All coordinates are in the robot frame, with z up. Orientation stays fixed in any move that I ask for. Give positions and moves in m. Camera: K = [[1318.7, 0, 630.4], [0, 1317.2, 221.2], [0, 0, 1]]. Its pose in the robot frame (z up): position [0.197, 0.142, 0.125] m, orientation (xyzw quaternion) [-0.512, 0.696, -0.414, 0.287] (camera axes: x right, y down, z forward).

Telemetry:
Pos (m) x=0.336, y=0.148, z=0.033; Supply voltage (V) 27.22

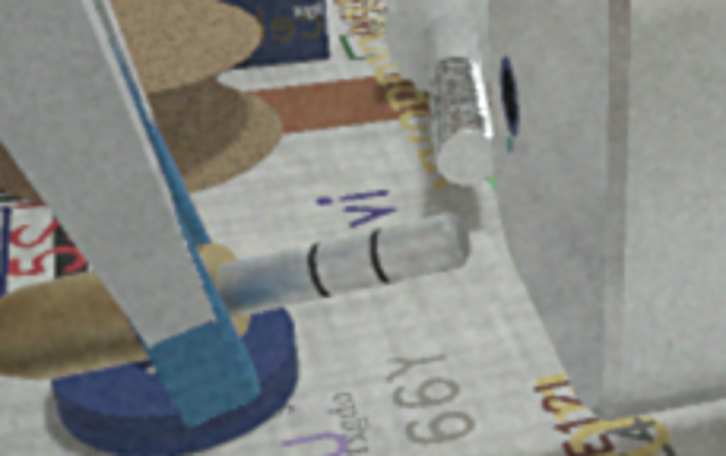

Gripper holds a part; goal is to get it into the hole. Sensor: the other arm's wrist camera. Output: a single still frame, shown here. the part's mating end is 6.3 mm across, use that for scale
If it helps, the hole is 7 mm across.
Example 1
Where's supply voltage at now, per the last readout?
27.22 V
